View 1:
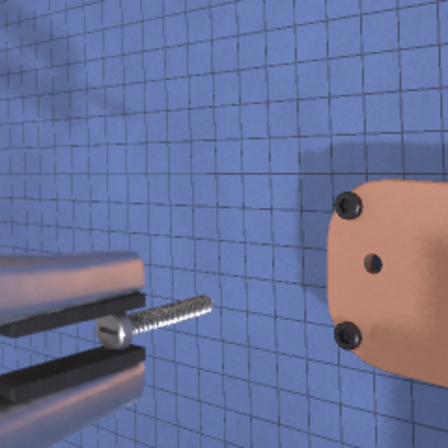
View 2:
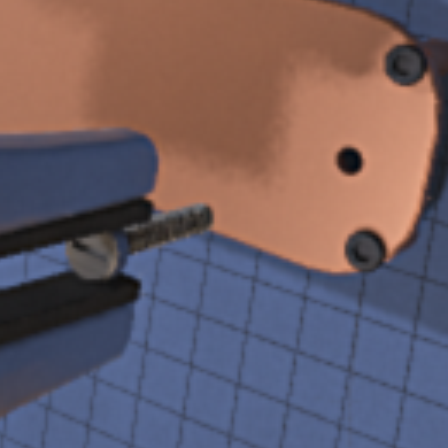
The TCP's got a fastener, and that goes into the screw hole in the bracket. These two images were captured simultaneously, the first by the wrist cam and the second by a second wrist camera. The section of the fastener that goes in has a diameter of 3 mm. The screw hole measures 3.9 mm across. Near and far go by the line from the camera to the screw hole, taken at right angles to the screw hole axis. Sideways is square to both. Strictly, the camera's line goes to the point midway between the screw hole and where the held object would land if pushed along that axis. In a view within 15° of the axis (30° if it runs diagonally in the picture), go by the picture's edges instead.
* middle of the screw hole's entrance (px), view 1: (372, 263)
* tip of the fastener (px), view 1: (206, 303)
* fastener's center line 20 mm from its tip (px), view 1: (109, 330)
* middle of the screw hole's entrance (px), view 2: (349, 161)
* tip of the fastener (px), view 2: (202, 217)
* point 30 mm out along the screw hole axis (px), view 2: (248, 199)
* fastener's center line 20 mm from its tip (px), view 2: (91, 249)
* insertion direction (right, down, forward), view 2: [0.56, -0.01, 0.83]
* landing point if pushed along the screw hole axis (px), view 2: (362, 155)
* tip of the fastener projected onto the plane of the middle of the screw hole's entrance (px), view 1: (365, 269)

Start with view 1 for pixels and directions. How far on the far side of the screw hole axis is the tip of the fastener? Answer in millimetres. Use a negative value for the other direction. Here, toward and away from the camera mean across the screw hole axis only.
1.9

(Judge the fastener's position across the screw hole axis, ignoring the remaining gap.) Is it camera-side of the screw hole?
No.

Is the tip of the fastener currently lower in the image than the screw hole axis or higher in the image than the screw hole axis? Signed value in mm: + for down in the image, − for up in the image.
0.7

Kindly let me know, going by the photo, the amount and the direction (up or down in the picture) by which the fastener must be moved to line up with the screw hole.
Up, 0.7 mm

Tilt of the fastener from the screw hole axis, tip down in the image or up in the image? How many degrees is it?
up, 2°

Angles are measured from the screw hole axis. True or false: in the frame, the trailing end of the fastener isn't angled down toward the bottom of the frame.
False

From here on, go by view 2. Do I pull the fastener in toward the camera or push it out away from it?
Push it out away from the camera, 2.0 mm.
